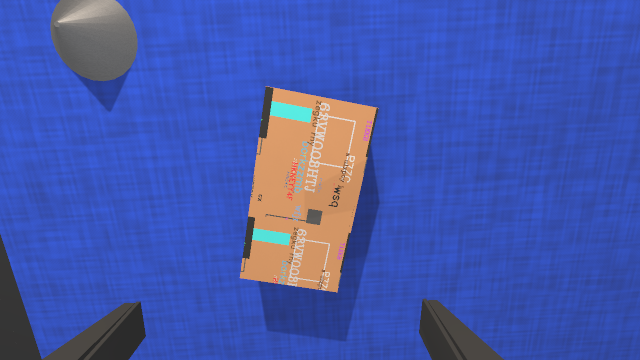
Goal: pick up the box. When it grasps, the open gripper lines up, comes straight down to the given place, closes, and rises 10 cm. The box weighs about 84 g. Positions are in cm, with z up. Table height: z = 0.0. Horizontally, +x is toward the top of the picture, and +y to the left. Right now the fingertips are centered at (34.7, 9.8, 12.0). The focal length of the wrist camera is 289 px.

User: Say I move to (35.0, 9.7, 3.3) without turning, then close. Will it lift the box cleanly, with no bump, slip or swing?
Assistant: Yes.

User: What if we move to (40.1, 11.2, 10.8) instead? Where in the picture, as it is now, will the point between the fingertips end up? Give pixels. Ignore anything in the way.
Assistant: (243, 168)

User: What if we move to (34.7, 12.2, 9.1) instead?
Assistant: (238, 275)

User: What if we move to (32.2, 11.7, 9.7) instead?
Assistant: (249, 331)
